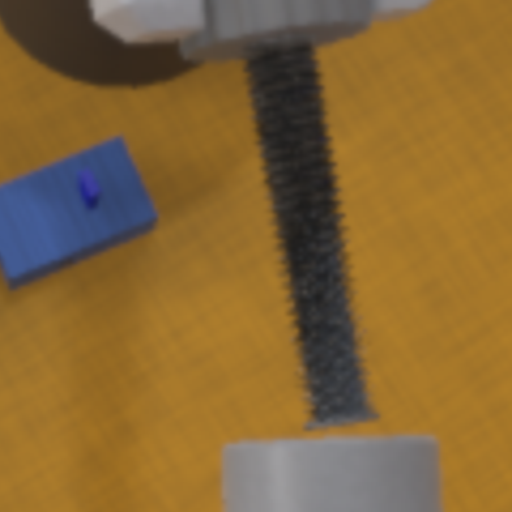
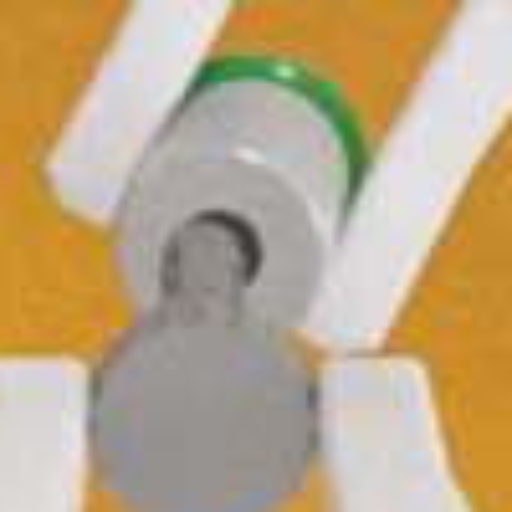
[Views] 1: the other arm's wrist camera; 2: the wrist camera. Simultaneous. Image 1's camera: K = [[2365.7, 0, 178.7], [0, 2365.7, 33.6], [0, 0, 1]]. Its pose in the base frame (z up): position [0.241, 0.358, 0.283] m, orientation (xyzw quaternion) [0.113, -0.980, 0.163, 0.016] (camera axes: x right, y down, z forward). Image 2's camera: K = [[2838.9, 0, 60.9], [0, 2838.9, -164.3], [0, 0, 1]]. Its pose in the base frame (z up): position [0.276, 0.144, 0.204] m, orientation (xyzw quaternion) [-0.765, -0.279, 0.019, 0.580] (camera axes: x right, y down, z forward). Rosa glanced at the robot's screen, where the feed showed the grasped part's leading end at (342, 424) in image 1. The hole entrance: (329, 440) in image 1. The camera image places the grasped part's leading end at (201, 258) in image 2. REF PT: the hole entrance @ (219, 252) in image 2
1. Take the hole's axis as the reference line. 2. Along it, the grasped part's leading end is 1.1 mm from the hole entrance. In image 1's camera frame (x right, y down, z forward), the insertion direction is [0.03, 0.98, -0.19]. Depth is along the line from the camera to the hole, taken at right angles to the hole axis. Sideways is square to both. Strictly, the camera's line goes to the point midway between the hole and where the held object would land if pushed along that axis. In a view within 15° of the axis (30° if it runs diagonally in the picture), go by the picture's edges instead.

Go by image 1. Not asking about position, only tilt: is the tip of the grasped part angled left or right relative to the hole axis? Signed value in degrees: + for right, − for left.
7
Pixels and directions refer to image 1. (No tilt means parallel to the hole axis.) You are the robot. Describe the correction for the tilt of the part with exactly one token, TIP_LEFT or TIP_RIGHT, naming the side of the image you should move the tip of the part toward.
TIP_LEFT
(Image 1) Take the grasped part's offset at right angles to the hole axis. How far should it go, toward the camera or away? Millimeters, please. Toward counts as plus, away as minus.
+1 mm
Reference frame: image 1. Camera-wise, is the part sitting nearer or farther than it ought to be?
farther
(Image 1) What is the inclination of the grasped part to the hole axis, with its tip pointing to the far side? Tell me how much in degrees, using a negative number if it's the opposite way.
3
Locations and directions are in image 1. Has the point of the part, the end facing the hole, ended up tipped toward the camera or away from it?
Away from it
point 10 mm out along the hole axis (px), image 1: (323, 302)
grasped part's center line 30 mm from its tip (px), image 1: (274, 25)
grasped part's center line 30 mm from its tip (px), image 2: (202, 409)
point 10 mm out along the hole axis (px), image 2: (201, 294)
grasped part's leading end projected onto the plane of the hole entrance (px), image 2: (203, 254)
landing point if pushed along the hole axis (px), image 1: (342, 440)
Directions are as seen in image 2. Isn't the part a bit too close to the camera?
No
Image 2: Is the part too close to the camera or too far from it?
Too far
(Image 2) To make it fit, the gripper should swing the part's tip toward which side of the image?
Right
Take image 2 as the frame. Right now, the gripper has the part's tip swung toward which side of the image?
Left
